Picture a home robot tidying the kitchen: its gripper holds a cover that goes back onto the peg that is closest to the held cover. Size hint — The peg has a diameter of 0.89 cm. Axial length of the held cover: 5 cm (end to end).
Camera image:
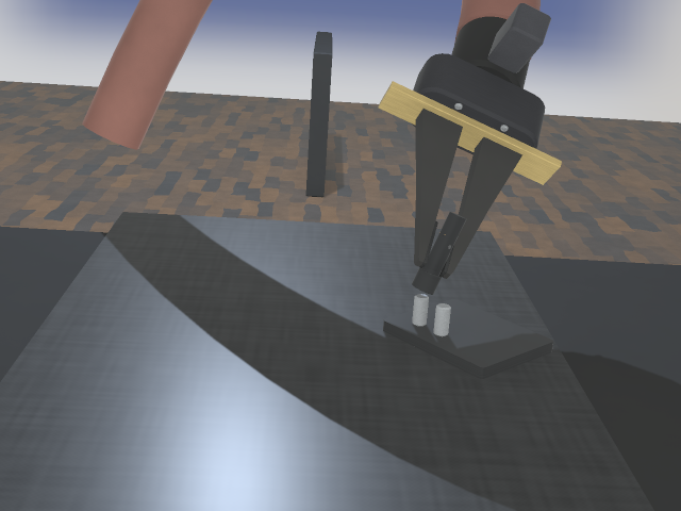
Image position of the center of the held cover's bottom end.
(422, 289)

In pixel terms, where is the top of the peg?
(421, 296)

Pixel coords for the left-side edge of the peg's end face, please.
(416, 295)

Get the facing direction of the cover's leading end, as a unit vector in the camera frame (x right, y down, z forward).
[-0.42, 0.90, 0.14]

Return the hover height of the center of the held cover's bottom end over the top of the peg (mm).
4.9 mm

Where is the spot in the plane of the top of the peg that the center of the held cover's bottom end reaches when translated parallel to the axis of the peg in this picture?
(421, 296)

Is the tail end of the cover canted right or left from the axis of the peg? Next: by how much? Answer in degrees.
Right, 20°

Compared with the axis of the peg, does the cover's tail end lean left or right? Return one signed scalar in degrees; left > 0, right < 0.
-20

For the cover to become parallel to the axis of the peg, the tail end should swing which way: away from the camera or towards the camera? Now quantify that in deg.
Towards, 12°

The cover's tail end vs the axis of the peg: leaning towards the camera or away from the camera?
Away
